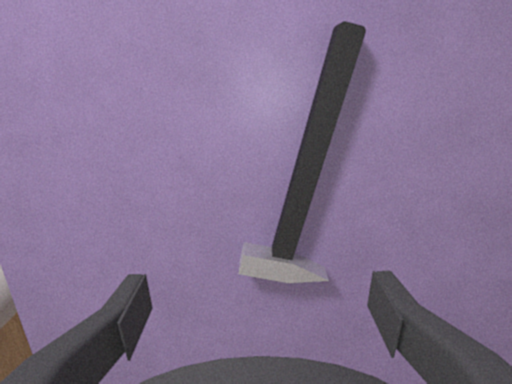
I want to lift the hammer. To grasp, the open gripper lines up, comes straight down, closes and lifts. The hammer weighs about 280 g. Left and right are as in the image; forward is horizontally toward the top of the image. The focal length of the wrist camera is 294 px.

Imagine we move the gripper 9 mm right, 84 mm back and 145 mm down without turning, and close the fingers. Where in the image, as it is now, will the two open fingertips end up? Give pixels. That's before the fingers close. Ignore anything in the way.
(223, 254) and (311, 253)

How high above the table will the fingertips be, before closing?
12 mm

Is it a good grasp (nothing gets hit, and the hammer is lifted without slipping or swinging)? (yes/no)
yes
